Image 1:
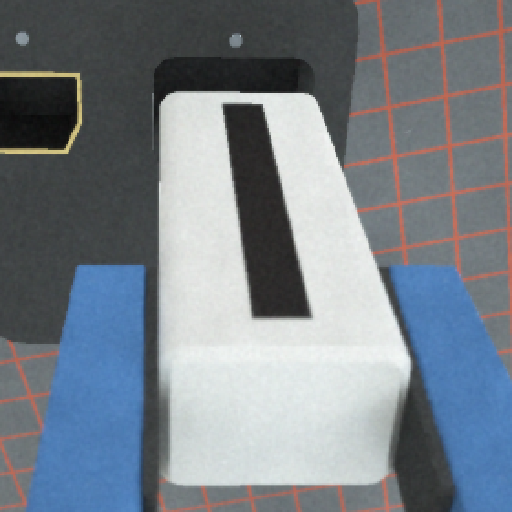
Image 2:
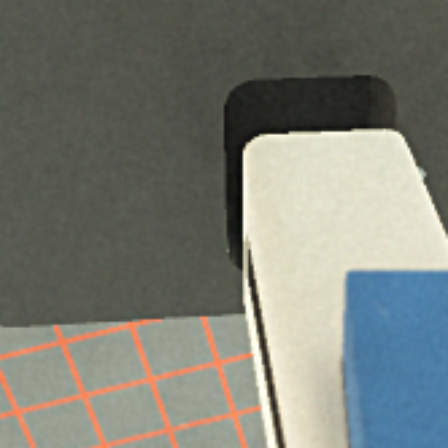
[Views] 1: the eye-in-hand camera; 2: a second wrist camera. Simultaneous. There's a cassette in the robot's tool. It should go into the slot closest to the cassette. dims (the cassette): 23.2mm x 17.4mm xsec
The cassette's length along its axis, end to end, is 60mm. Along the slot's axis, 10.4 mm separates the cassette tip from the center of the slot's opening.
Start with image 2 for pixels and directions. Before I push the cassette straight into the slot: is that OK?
Yes. It's lined up and straight, so guide it straight in.

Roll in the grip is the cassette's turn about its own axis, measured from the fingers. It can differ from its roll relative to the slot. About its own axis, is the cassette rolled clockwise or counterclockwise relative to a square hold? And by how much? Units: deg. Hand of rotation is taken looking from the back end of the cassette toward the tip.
0°
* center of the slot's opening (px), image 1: (232, 115)
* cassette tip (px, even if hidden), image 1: (237, 143)
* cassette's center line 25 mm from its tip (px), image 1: (250, 230)
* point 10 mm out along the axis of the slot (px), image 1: (236, 142)
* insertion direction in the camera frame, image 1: [-0.03, -0.49, 0.87]
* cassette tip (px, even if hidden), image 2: (321, 223)
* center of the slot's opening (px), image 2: (309, 178)
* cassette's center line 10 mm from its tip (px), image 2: (335, 272)
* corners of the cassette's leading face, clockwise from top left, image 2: (251, 139), (396, 133), (385, 299), (253, 307)
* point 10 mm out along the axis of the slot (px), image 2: (321, 221)
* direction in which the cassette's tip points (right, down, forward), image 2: [-0.13, -0.58, 0.81]
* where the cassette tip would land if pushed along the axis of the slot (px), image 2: (309, 178)
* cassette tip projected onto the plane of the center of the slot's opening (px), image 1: (232, 115)
